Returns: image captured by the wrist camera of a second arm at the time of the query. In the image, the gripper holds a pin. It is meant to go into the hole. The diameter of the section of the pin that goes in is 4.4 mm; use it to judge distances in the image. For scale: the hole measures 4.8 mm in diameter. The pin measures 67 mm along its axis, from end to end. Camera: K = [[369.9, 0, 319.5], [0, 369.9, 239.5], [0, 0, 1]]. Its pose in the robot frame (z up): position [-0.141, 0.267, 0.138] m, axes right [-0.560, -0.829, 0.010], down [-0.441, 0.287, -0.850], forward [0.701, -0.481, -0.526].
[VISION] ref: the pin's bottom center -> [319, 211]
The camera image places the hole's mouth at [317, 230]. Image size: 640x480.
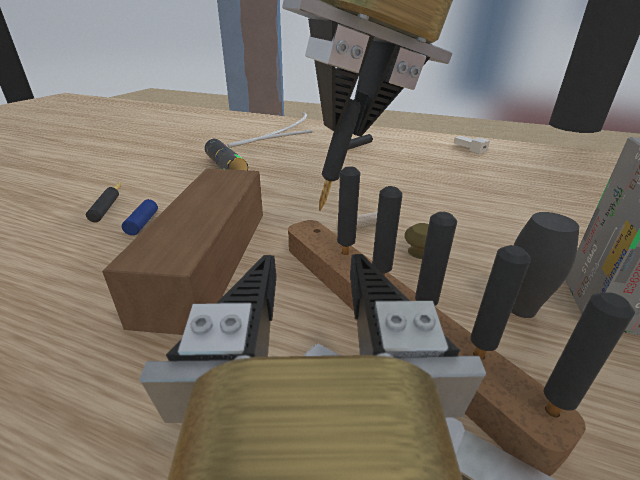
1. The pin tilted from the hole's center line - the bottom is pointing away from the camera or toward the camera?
toward

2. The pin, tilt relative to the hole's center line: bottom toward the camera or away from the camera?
toward

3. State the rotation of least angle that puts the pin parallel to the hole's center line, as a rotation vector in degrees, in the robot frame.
[-15, 4, 0]

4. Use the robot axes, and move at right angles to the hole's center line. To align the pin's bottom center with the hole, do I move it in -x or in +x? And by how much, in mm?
+x, 4.0 mm

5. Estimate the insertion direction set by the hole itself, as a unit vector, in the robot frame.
[0.00, 0.00, -1.00]

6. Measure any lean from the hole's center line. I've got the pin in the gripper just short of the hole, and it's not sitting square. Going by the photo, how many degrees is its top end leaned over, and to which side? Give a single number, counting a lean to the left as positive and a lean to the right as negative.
-15°

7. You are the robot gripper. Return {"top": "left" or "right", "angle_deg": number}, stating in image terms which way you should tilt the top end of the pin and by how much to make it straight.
{"top": "left", "angle_deg": 15}

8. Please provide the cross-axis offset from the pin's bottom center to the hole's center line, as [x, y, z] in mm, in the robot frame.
[4.0, -0.8, 0.0]

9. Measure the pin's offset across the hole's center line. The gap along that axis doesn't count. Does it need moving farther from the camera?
Yes.

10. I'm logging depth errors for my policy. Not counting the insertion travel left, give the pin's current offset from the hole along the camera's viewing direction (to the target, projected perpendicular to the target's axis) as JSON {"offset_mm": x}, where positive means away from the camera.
{"offset_mm": -3.8}

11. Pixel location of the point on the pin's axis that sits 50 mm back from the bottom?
[343, 130]

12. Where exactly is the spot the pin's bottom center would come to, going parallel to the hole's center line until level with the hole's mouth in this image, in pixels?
[319, 233]

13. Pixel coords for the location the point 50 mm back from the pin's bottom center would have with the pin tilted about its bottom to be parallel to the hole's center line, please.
[320, 129]
